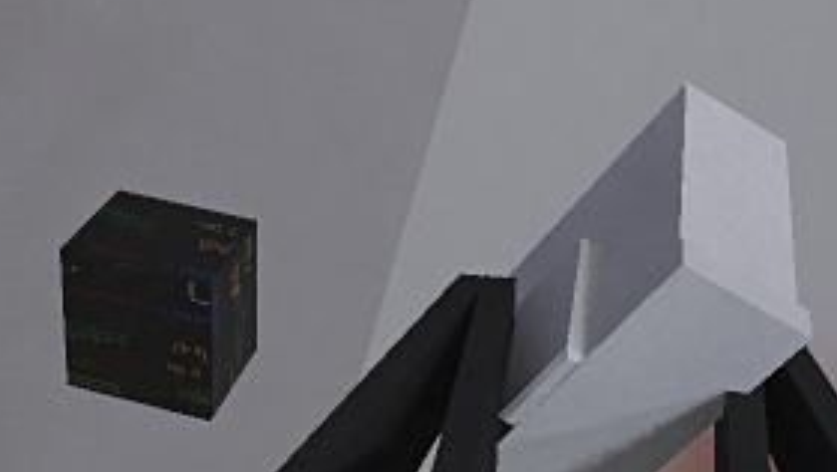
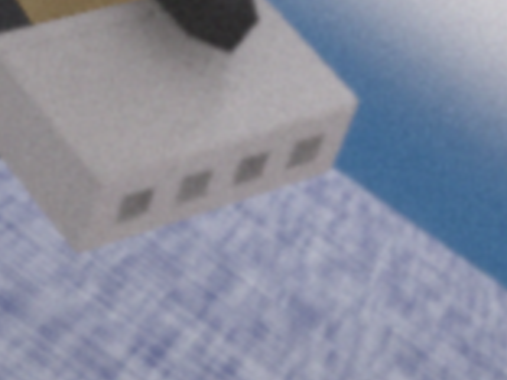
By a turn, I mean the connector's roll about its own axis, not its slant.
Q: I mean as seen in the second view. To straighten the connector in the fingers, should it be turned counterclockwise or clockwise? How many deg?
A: clockwise, 32°
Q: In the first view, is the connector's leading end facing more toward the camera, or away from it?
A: away
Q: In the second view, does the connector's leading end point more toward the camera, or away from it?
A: toward
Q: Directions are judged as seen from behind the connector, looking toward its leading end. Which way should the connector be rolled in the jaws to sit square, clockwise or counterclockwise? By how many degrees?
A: counterclockwise, 32°
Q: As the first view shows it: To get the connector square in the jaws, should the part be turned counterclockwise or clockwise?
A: counterclockwise
